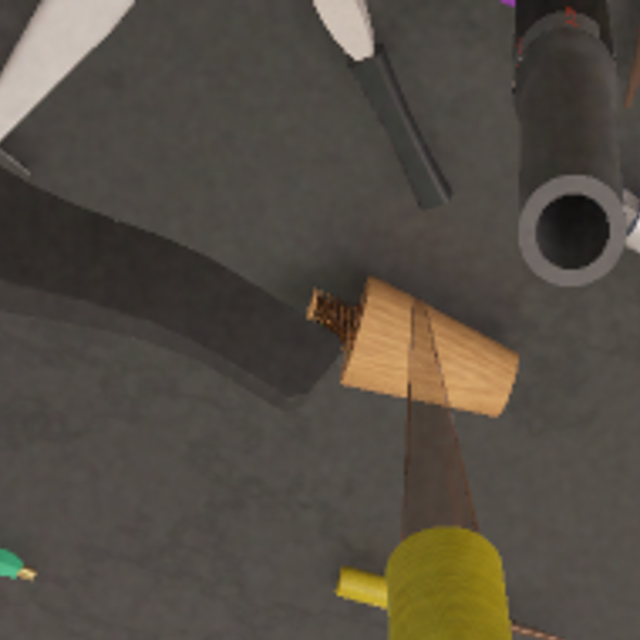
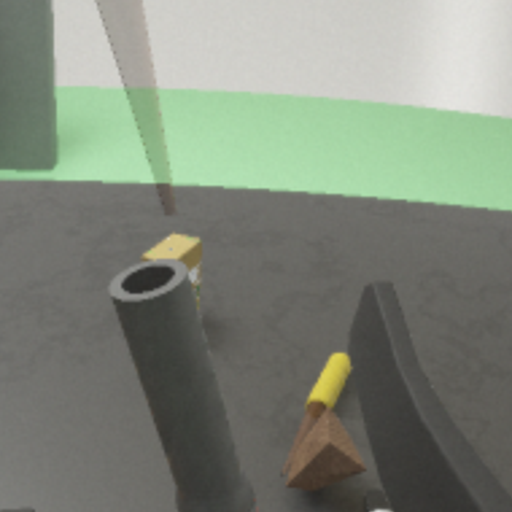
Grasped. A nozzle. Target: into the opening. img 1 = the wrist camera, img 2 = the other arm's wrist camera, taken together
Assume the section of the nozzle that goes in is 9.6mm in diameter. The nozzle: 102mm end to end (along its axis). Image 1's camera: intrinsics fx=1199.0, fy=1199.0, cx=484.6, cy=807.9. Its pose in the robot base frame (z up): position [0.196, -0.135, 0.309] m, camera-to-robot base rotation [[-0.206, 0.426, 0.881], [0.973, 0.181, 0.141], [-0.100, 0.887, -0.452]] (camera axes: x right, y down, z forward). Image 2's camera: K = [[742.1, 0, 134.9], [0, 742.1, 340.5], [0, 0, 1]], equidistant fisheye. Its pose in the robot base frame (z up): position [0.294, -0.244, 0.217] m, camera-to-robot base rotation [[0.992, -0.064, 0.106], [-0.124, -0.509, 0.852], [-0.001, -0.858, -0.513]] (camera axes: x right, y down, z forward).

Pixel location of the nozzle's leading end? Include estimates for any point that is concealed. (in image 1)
x=418, y=305

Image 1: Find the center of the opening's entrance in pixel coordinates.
x=572, y=232

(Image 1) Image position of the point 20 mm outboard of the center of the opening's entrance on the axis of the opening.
x=575, y=293

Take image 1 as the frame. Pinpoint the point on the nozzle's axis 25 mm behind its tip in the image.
x=428, y=411

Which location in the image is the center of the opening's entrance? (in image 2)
x=147, y=278

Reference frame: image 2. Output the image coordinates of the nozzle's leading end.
x=171, y=213

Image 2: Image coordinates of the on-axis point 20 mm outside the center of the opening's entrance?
x=119, y=187

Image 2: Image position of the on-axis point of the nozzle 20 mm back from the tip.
x=142, y=93

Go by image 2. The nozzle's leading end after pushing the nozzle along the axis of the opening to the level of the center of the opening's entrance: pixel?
x=200, y=317

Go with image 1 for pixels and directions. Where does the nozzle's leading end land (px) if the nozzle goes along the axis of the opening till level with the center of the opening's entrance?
x=427, y=243

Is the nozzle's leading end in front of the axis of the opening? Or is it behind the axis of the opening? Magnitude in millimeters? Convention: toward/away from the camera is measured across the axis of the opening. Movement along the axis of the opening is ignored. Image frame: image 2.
20 mm in front

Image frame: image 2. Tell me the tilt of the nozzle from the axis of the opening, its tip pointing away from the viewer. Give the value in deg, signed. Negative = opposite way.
-7.4

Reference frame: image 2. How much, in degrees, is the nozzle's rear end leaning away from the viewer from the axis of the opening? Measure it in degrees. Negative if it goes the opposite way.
7.4

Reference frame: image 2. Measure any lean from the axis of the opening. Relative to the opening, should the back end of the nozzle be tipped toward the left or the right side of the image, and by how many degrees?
Toward the left side, 2.9 degrees

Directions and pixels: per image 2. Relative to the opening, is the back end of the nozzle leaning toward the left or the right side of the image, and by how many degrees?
Toward the right side, 2.9 degrees

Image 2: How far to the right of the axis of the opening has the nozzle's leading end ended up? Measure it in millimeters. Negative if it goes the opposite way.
7

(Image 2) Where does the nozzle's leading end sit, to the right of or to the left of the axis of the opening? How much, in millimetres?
7 mm right
